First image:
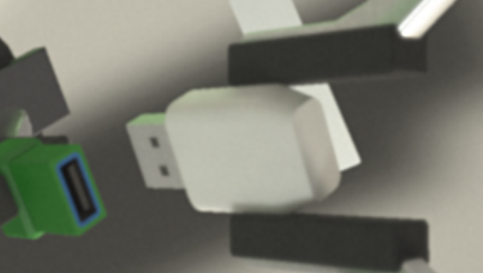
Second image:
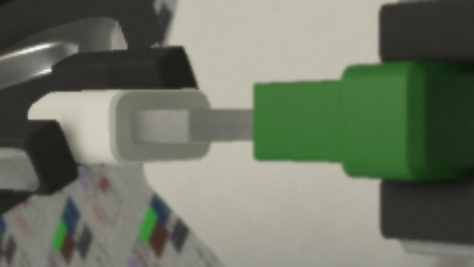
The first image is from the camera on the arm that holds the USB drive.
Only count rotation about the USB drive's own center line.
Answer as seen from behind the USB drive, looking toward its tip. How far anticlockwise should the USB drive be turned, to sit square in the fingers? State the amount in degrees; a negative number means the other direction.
-25
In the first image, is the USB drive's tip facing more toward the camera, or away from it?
away
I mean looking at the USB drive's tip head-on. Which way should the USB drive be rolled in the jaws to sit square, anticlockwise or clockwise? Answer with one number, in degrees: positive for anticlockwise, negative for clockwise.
25
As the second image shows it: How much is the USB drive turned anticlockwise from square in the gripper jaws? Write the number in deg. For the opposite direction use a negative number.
-25
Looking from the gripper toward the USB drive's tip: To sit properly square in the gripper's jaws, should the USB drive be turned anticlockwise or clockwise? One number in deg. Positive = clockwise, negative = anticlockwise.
25
